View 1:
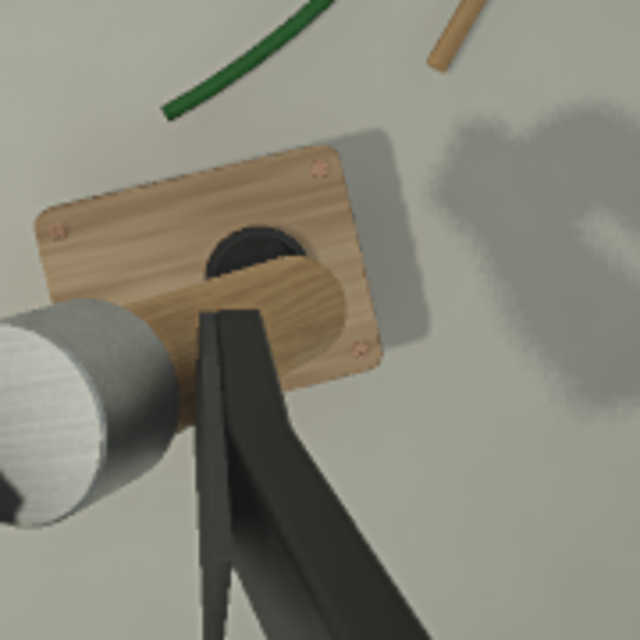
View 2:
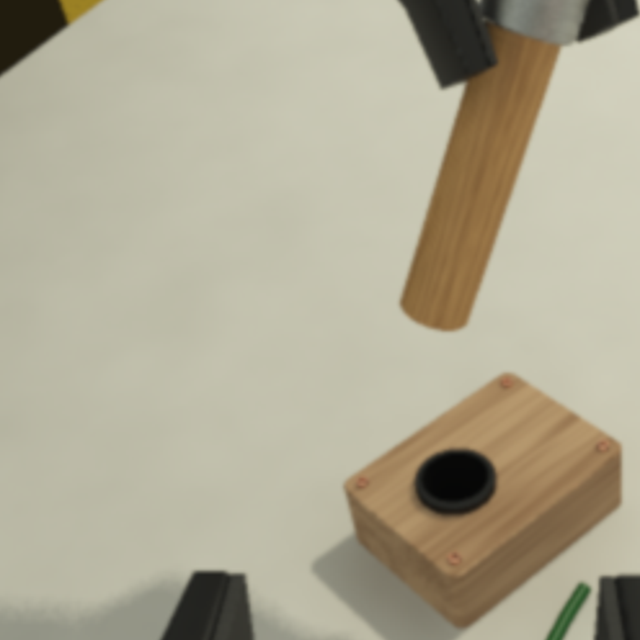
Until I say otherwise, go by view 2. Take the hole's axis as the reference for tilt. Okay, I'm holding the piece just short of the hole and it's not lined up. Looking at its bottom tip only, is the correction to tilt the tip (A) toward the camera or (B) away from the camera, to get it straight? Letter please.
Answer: B

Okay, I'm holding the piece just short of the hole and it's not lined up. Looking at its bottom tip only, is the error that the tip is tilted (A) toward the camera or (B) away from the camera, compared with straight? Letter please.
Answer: A

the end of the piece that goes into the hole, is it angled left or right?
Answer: left

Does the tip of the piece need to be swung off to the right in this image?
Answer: Yes.

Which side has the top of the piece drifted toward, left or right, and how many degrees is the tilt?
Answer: Right, 24°
